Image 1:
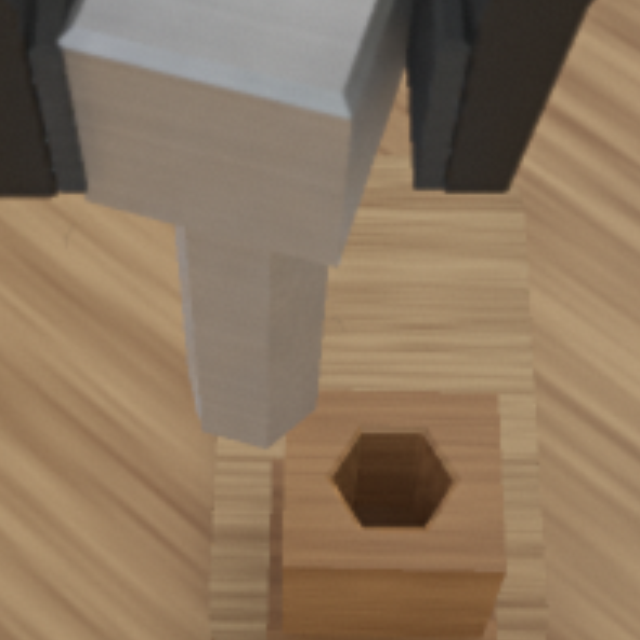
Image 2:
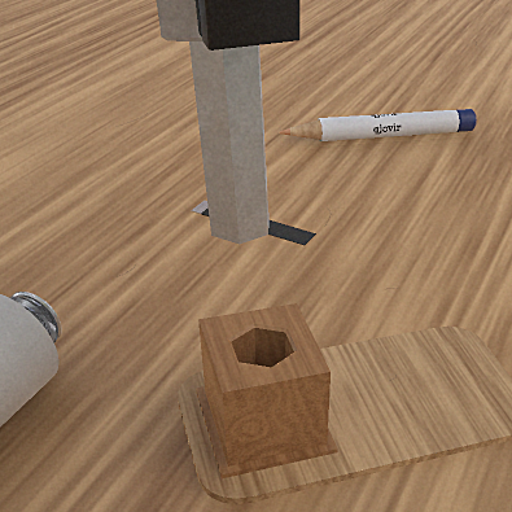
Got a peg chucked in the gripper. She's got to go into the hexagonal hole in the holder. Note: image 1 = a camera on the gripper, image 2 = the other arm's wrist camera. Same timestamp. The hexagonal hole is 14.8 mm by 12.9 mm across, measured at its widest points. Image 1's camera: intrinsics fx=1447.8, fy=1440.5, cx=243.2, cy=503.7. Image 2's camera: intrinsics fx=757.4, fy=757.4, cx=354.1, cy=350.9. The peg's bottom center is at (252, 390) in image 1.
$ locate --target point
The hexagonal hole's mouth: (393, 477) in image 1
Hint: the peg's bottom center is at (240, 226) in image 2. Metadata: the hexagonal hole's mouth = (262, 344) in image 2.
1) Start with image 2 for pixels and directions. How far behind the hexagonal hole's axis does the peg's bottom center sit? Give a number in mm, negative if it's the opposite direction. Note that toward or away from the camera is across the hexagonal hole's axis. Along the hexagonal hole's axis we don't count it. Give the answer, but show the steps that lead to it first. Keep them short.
Image 2: bottom at (240, 226), hexagonal hole at (262, 344)
Image 1: bottom at (252, 390), hexagonal hole at (393, 477)
Let g be the gap along the axis, d the offset away from image 2's camera, and s the offset to the right in image 2
s ≈ -4.0 mm
In image 2 it looks 26.7 mm out along the axis: 0.77 g + 0.64 d + 0.01 s = 26.7
In image 1 it looks -16.4 mm across the axis (right is positive): -1.0 d + 0.07 s = -16.4
Solving: g = 21.3 mm, d = 16.1 mm
Answer: 16.1
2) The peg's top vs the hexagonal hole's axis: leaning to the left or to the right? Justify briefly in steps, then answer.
Bottom at (240, 226)
30 mm back along its center line: (229, 96)
If it were straight, that would be at (235, 95)
The difference has a component of 5.2 px to the left
At about 5.09 px/mm, that's 5.2 / 5.09 = 1.0 mm
Its top leans asin(1.0 / 30) = 2° that way, so its bottom points to the right
Answer: Left
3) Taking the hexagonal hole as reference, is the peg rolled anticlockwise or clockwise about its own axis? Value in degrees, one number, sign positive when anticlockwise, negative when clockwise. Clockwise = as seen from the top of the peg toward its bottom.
-16
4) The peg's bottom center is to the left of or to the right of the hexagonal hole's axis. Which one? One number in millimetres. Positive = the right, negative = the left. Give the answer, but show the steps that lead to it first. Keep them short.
Bottom at (240, 226), hexagonal hole at (262, 344)
Gap along the axis ≈ 21.4 mm
Pushed straight in, it lands at (243, 303)
Its miss has a component of 17.0 px to the left
Scale that way ≈ 4.29 px/mm
Offset = 17.0 / 4.29 = 4.0 mm
Answer: -4.0
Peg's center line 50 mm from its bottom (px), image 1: (249, 89)
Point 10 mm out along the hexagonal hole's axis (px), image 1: (399, 439)
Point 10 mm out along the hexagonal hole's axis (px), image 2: (261, 309)
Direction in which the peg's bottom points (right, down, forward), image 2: [-0.03, 0.75, 0.66]
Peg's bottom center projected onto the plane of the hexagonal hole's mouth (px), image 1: (255, 477)
